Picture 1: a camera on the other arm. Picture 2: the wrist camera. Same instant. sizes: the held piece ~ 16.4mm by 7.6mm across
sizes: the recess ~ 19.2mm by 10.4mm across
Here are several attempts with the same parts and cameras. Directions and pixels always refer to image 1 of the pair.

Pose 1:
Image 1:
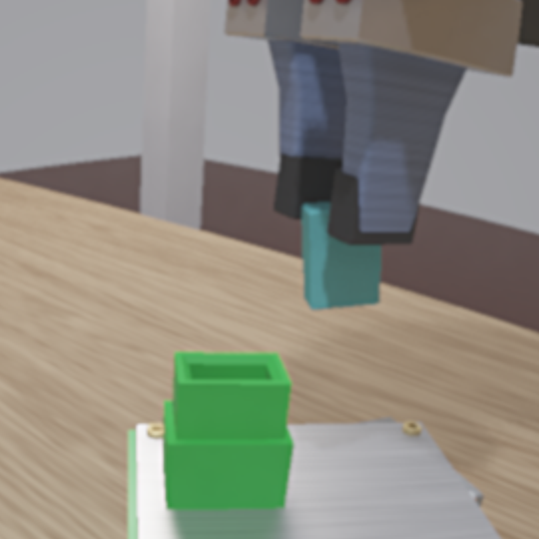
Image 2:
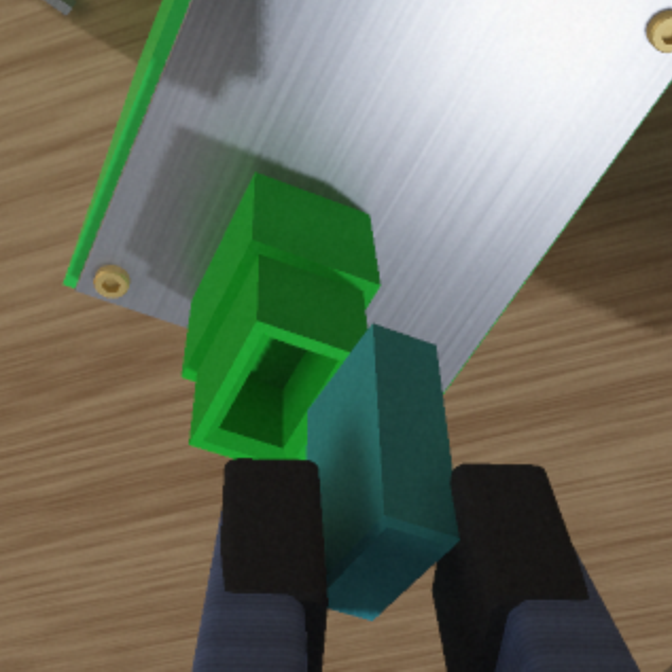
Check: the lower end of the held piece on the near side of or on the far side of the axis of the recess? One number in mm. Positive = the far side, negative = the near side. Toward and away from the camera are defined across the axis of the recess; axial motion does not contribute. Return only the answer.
5.3
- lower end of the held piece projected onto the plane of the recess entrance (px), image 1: (331, 369)
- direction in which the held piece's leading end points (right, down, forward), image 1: [0.08, 0.92, 0.39]

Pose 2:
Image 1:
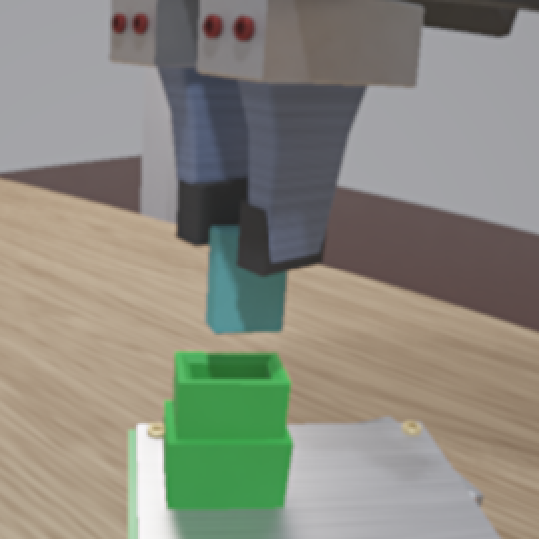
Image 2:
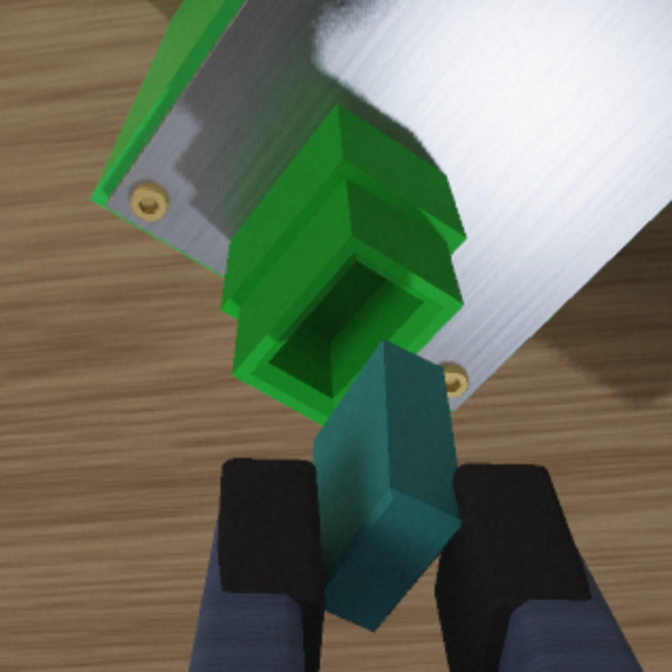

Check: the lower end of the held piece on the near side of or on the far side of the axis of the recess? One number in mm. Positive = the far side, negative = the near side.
-2.3
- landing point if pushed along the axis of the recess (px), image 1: (239, 372)
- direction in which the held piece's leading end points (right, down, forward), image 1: [-0.03, 0.95, 0.31]
